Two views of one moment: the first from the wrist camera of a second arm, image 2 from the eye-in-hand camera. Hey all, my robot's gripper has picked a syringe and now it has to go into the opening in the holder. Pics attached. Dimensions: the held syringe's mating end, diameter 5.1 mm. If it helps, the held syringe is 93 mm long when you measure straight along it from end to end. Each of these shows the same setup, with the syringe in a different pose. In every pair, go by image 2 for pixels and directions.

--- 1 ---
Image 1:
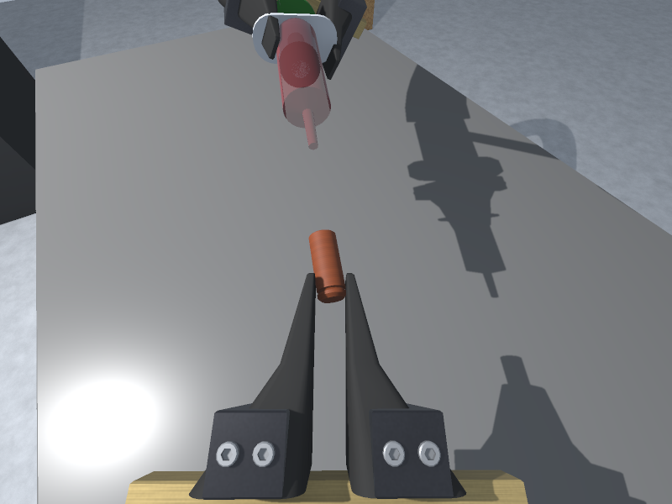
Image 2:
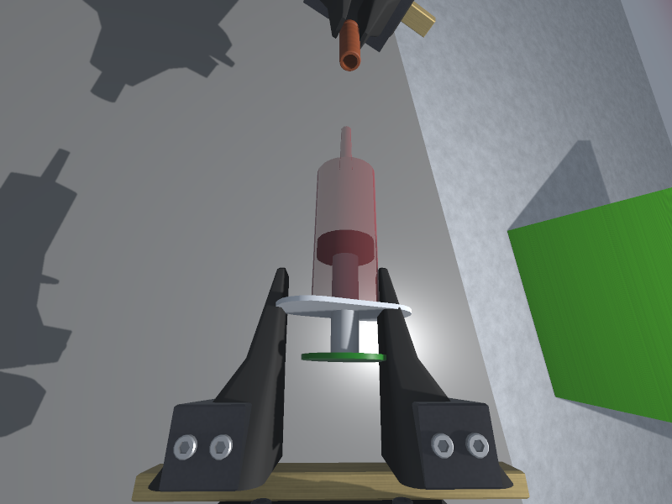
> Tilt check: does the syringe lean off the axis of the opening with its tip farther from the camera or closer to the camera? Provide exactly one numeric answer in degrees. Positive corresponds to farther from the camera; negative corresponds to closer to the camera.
-1

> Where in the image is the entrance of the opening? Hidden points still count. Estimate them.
(350, 61)

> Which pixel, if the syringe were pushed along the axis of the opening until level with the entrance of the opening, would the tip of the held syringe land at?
(344, 60)

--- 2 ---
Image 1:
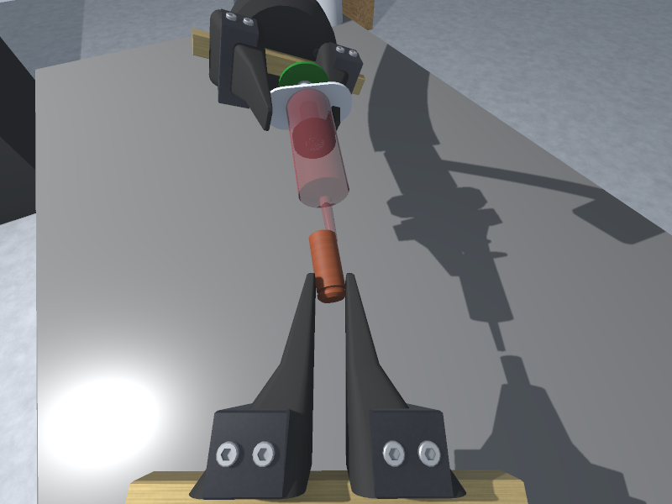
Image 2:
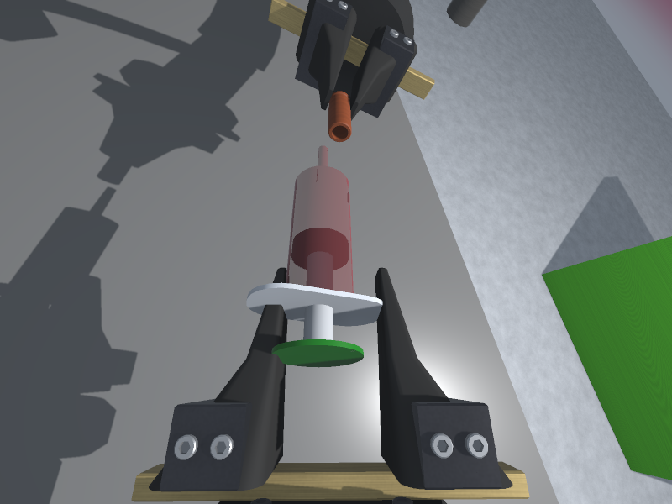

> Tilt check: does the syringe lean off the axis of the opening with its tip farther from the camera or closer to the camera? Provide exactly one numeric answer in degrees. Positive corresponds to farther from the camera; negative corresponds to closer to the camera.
0

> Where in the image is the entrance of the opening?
(339, 132)

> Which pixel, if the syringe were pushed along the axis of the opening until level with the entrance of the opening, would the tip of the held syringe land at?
(323, 146)
